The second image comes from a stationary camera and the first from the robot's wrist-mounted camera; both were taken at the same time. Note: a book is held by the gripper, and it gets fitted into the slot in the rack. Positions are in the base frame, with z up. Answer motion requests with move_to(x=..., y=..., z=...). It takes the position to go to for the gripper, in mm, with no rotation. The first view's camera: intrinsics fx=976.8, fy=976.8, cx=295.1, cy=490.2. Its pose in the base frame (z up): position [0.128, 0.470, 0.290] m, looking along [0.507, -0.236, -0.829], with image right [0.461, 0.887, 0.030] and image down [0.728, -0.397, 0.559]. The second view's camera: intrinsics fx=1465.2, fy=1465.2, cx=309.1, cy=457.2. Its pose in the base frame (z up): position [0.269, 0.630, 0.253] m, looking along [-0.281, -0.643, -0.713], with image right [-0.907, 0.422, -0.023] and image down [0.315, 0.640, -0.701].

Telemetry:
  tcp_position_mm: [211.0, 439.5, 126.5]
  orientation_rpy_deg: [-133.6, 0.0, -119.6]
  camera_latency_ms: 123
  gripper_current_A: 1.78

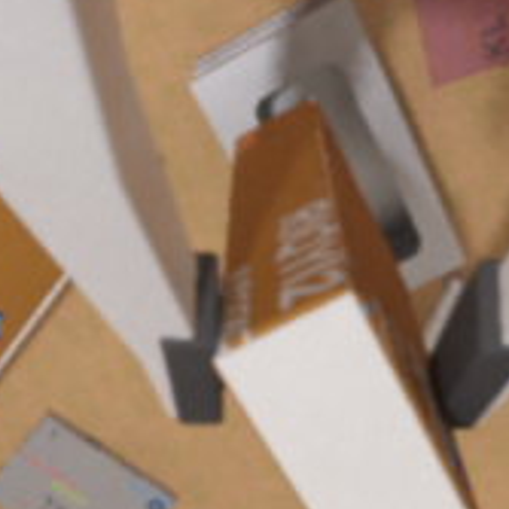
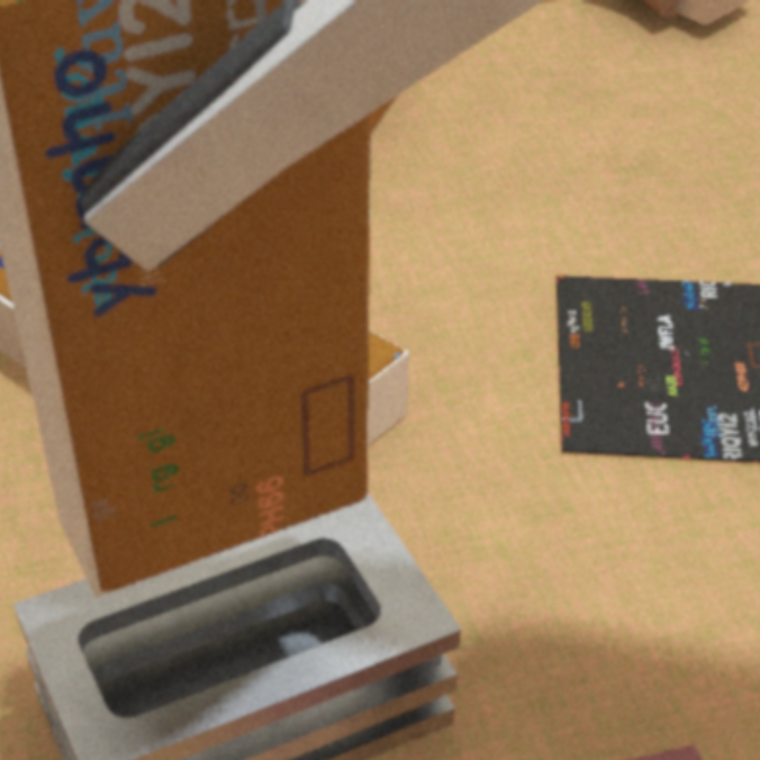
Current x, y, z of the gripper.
[211.0, 439.5, 126.5]

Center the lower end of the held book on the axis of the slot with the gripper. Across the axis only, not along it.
move_to(x=212.6, y=446.0, z=126.5)
